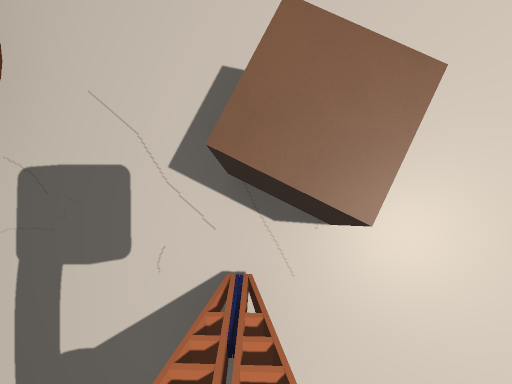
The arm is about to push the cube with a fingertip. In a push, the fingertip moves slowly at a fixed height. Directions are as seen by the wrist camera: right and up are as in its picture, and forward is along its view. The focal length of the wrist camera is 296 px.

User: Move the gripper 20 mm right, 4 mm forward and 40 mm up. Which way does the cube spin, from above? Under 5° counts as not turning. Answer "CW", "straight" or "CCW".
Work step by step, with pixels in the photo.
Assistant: The push goes from (240, 280) to (287, 183).
In the photo, it goes mostly up.
The center of mass is at (312, 131). Projected to the push's height, it's at (304, 146).
The push's line passes through the center of mass.
Pushing up, through the center of mass, slides it with almost no turn.
Answer: straight

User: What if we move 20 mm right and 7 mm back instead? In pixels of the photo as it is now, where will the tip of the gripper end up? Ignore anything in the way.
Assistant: (290, 285)
